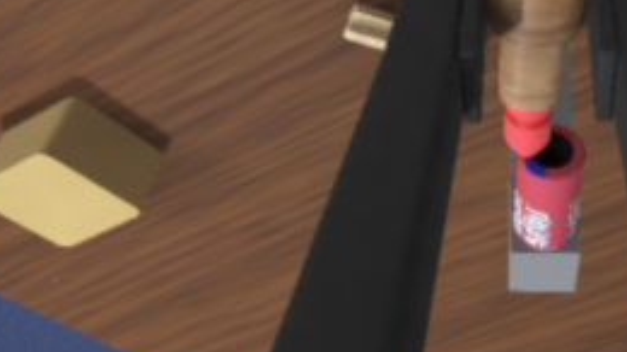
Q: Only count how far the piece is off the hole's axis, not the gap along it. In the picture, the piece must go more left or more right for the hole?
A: More right

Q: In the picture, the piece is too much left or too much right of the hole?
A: Too much left

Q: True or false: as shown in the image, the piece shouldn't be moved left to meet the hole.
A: True
